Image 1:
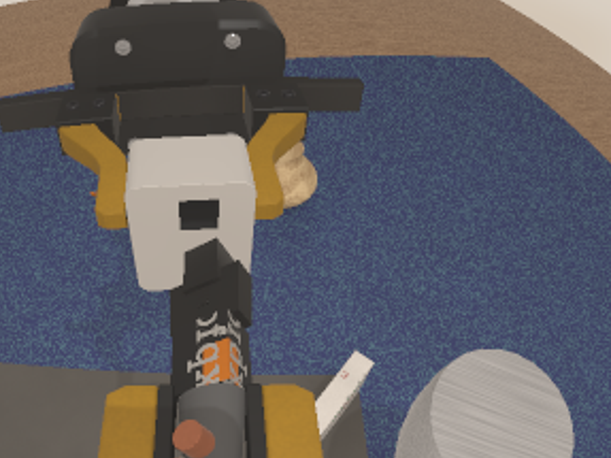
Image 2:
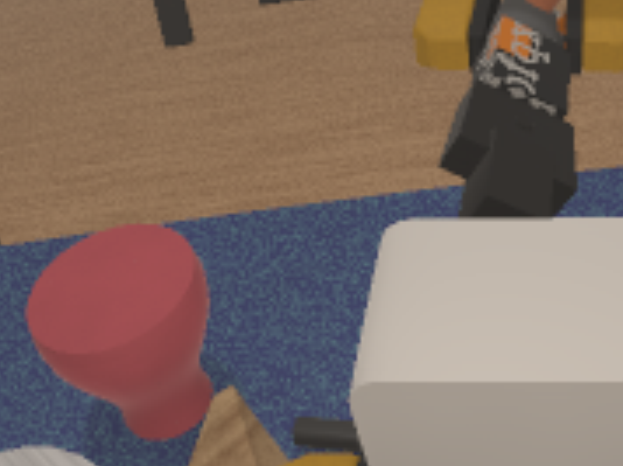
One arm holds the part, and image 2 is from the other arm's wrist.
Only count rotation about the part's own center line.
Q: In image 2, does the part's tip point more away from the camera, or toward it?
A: toward
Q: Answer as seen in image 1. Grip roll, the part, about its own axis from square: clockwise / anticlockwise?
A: anticlockwise
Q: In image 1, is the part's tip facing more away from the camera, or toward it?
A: away
